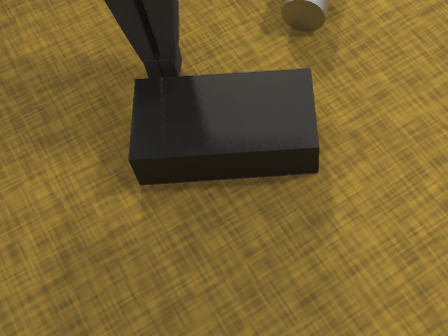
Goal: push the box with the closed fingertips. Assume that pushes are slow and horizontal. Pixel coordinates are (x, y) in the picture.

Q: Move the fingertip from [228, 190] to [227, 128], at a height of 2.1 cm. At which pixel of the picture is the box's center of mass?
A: [226, 125]

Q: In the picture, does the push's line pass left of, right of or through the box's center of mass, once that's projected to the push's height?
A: Through it

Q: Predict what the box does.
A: It slides along with almost no turn.
